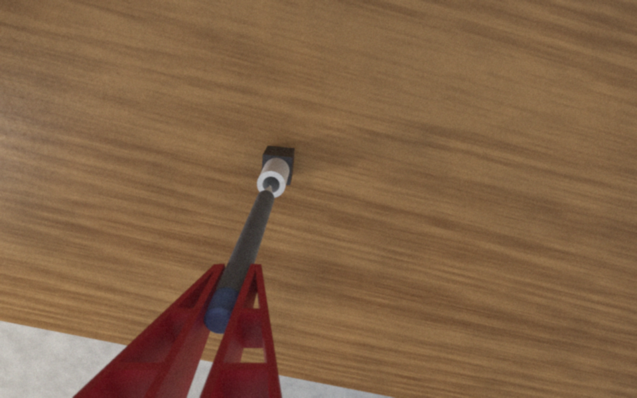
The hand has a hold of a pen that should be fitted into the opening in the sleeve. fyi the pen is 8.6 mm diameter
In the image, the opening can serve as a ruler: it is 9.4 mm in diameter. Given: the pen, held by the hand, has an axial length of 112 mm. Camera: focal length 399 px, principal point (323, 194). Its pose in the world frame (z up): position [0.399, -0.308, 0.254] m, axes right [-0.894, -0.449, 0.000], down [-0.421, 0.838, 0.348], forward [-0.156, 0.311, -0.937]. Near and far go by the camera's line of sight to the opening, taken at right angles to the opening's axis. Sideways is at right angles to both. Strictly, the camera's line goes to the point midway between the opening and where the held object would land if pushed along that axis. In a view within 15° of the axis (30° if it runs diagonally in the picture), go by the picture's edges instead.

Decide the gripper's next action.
It's lined up and straight, so push it straight in.
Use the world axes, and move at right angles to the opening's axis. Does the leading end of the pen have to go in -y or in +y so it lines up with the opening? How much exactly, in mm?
0 mm
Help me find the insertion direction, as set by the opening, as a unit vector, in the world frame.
[0.00, 0.00, -1.00]
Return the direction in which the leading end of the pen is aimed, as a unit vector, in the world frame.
[0.00, 0.00, -1.00]
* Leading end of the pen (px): (270, 186)
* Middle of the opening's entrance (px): (271, 184)
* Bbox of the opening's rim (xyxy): [262, 176, 279, 192]
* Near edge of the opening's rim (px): (274, 177)
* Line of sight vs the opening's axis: 20 deg
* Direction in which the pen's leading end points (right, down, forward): [0.00, -0.35, 0.94]
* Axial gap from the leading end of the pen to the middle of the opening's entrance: 3 mm
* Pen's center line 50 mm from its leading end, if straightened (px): (255, 225)
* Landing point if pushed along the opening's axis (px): (270, 184)
